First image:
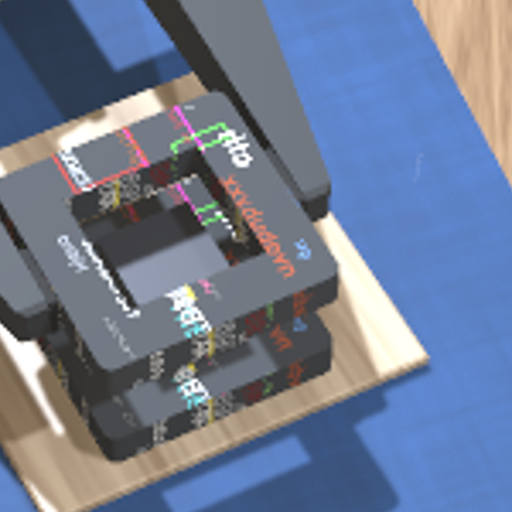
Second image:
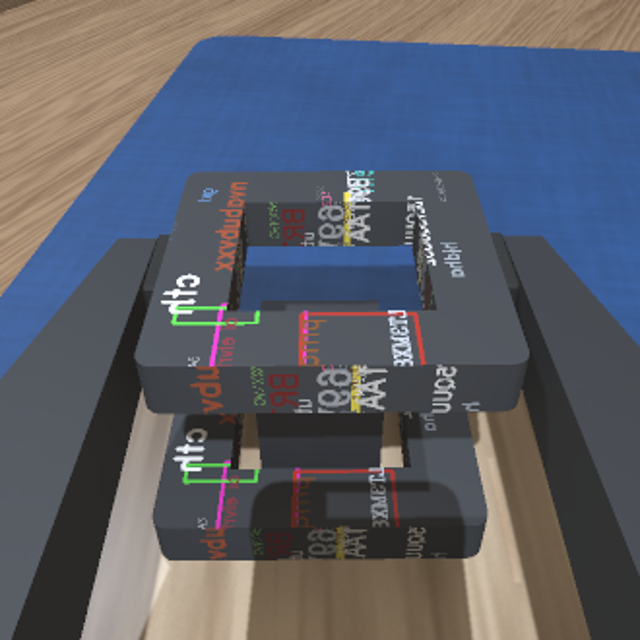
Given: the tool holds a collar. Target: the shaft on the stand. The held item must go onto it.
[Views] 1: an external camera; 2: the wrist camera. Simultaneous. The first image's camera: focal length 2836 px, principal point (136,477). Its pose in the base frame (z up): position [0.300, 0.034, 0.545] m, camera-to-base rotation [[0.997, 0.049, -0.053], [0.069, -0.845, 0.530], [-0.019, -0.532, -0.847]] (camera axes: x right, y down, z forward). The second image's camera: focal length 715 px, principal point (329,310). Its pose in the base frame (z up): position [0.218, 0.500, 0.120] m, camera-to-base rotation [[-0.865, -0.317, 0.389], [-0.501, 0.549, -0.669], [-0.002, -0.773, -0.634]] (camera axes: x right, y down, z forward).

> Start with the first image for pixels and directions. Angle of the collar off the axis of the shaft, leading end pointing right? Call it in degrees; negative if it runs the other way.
0

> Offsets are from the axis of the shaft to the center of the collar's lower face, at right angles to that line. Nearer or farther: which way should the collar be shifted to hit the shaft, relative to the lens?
Farther

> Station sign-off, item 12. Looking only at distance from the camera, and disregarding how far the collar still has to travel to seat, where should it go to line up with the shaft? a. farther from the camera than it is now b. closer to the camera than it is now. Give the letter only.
a

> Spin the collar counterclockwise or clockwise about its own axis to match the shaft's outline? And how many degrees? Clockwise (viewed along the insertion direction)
0 deg

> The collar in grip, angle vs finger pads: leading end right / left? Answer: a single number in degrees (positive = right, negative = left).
0

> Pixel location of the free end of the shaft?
(165,256)

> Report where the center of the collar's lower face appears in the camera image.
(164,254)

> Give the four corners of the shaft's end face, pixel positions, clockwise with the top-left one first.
(96,238), (187,200), (234,273), (142,312)

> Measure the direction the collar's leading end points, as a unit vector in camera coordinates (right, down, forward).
[0.02, 0.53, 0.85]

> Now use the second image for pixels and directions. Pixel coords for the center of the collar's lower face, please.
(330,296)

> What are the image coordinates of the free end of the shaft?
(319,339)

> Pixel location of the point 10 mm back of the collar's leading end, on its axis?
(330,252)

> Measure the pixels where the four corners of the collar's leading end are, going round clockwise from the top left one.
(194,214), (463,213), (521,412), (142,415)

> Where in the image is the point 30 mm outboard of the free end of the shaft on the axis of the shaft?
(317,198)

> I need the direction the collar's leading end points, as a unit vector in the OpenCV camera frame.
[0.00, 0.77, 0.63]

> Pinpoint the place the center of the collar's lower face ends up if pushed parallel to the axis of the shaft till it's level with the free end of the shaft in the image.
(330,325)

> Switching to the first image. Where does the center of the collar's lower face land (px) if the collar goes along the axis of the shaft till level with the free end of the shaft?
(165,272)
